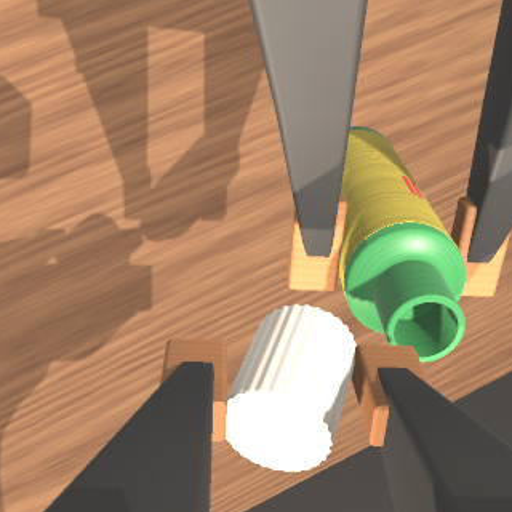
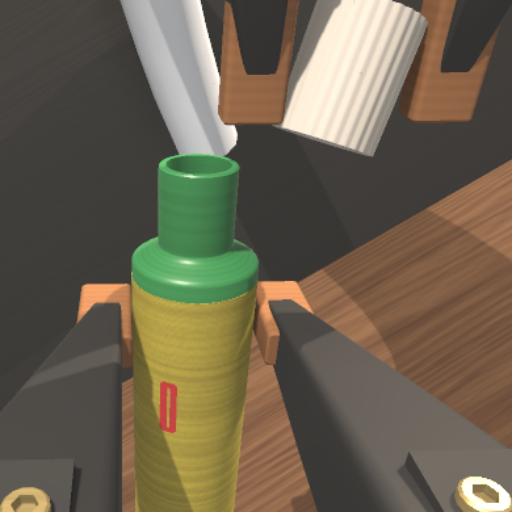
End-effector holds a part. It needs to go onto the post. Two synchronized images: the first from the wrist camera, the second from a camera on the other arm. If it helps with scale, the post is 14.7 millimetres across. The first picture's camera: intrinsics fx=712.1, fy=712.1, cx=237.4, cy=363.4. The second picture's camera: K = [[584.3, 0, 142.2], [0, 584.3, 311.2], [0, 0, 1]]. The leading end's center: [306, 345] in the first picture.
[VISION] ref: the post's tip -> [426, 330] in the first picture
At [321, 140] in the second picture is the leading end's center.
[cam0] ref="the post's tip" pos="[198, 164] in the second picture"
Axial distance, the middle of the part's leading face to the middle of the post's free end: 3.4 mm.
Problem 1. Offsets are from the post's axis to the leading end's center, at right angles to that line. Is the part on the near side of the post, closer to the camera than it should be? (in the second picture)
No

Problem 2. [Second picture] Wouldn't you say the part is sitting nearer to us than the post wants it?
No

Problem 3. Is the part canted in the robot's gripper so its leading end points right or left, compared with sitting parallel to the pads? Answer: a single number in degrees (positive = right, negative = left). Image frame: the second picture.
-17

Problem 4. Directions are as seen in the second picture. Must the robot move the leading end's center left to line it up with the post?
yes

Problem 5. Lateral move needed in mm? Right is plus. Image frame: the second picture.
-21.6 mm

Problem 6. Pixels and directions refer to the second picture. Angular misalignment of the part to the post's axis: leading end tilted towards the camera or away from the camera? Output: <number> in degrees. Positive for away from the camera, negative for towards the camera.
-14

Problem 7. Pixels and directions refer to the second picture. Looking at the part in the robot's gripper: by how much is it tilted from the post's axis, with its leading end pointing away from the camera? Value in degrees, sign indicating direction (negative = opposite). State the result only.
-14

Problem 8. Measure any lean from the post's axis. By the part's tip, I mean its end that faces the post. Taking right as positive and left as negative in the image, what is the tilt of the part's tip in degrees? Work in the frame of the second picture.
-15°

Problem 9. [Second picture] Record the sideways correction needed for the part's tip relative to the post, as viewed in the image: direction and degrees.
Right, 15°
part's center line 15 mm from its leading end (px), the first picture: [286, 401]
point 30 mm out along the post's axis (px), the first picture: [471, 430]
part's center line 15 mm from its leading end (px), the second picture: [354, 55]
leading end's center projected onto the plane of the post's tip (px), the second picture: [318, 159]
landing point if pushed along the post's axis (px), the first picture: [304, 336]
